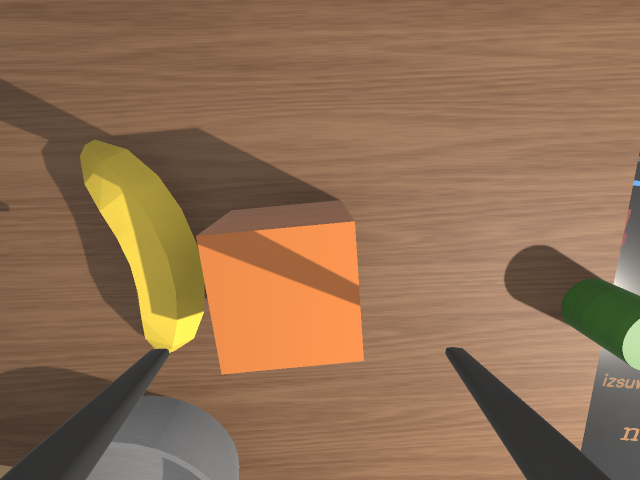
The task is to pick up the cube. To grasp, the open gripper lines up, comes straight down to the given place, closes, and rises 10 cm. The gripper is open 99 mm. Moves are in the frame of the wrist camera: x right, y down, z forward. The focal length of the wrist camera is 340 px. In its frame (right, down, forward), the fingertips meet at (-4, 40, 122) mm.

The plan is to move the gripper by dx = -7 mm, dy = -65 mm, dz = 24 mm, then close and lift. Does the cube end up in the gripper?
No.

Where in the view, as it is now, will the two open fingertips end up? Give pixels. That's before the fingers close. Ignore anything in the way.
(178, 182) and (408, 184)

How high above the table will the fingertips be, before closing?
35 mm

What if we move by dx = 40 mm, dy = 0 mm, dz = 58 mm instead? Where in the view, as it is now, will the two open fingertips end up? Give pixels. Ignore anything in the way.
(293, 315) and (479, 315)

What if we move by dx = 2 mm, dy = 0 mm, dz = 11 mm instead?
(188, 343) and (441, 342)
